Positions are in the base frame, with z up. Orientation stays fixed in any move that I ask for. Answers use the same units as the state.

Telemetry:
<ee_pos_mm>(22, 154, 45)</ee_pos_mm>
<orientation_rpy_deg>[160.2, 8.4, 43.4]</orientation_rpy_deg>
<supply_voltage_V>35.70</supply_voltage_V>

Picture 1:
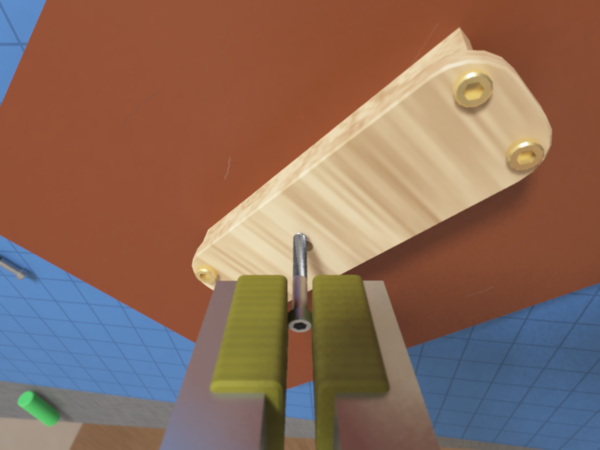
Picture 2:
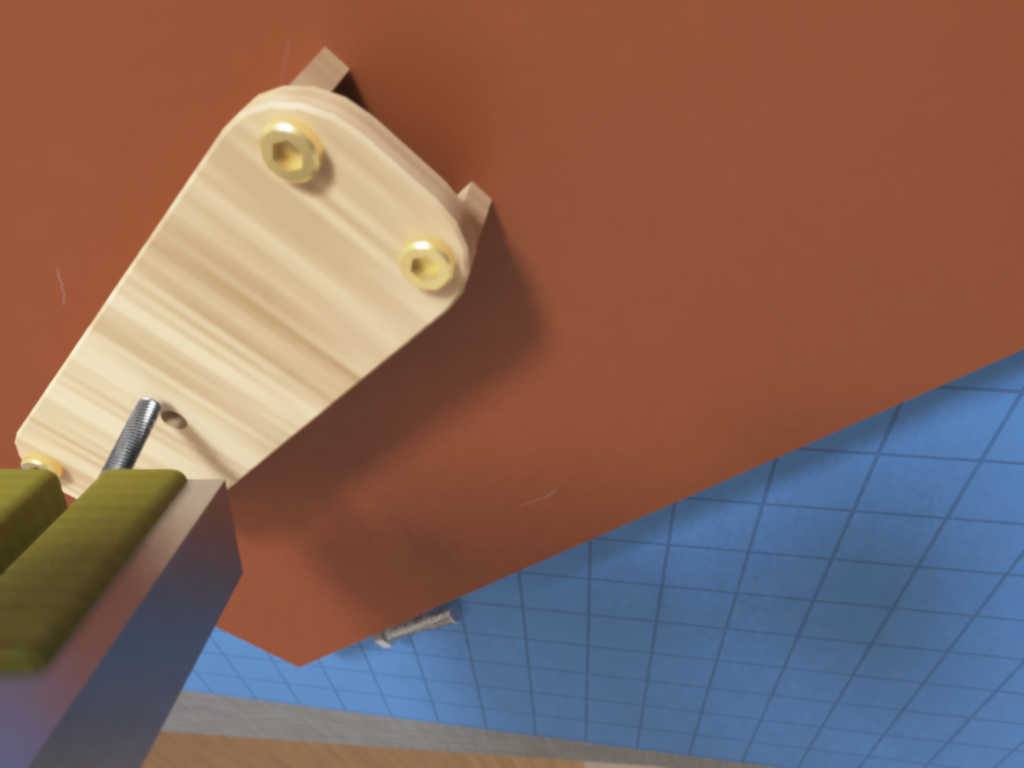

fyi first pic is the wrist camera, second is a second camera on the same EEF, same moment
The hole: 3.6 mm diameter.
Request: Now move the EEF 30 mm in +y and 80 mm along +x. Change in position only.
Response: (80, 30, 0)

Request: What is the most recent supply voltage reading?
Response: 35.70 V

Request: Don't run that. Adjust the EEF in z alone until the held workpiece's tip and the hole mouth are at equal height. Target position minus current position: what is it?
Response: (0, 0, -1)
